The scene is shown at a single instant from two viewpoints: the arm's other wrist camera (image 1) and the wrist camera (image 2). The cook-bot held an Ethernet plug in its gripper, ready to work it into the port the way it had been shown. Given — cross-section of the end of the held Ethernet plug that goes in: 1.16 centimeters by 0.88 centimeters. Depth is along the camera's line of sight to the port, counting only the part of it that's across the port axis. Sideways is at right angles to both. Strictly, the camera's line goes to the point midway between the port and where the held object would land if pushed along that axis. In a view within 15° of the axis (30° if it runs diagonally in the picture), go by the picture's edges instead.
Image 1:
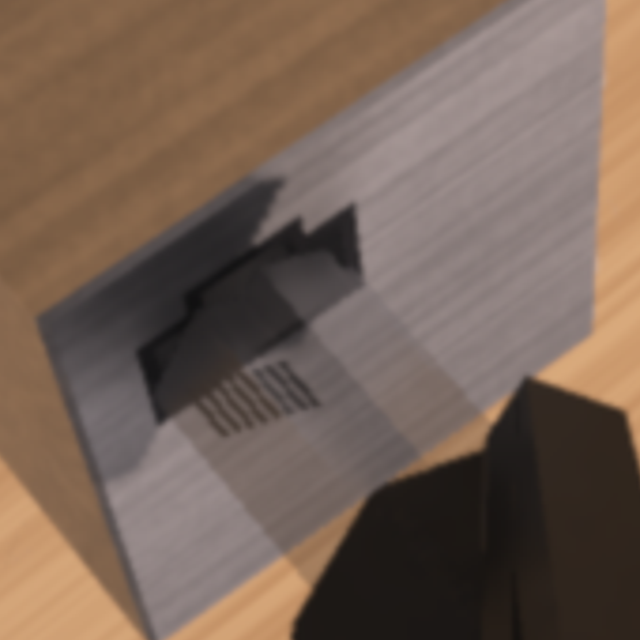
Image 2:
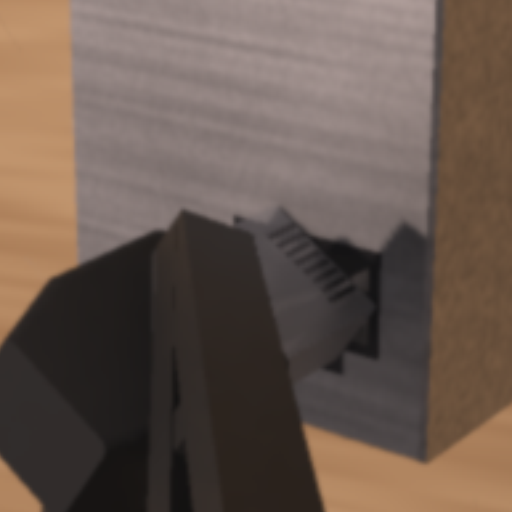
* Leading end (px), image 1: [251, 327]
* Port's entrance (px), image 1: [254, 316]
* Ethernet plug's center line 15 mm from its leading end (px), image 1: [421, 526]
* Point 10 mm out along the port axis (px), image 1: [366, 447]
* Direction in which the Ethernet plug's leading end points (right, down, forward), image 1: [-0.62, -0.70, 0.36]
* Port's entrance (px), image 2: [305, 286]
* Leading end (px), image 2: [307, 280]
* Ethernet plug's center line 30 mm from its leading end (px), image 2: [62, 413]
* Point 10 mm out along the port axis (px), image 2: [231, 326]
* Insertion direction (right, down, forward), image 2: [0.63, -0.29, 0.72]
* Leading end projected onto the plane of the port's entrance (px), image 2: [309, 280]
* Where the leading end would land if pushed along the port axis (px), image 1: [249, 325]
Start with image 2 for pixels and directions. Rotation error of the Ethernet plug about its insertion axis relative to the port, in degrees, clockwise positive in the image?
+33
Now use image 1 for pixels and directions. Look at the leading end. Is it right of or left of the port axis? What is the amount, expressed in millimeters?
Left, 1 mm
